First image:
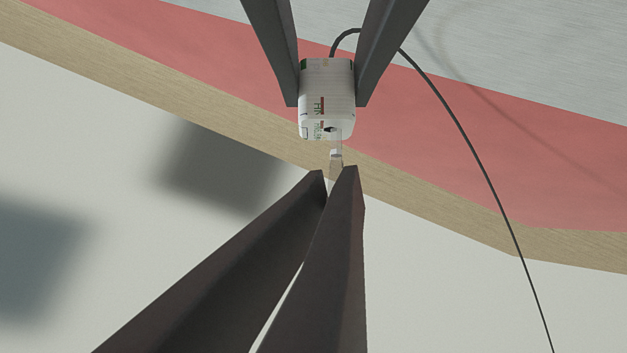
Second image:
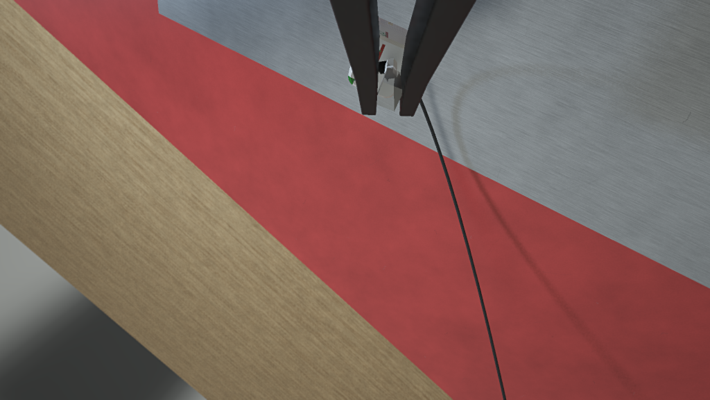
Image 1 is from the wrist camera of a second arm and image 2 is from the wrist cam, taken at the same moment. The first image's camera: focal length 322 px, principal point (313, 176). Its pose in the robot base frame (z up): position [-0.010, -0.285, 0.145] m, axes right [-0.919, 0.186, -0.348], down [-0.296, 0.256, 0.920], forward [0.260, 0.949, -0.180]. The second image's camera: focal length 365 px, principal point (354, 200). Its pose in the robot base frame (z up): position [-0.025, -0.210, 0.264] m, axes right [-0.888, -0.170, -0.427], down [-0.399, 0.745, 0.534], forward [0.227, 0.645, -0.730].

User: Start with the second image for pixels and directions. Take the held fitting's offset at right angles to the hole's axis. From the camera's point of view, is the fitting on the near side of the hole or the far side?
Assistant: The near side.
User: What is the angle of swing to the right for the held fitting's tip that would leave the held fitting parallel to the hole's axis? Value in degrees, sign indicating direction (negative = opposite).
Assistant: -1
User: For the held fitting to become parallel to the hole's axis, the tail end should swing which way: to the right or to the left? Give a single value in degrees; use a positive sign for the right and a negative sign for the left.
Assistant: 1
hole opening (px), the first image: (330, 129)
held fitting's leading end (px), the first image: (336, 129)
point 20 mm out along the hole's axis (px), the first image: (330, 170)
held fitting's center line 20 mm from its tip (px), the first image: (336, 172)
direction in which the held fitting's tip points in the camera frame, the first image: [0.02, -0.97, 0.26]
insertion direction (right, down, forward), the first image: [0.00, -0.97, 0.26]
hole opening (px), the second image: (383, 67)
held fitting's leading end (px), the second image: (391, 63)
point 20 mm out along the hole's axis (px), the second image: (382, 83)
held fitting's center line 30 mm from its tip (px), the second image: (389, 89)
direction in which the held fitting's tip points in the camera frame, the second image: [0.10, -0.64, 0.77]
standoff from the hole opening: 1.7 mm
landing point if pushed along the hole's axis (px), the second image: (391, 62)
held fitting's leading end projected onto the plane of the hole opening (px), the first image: (336, 126)
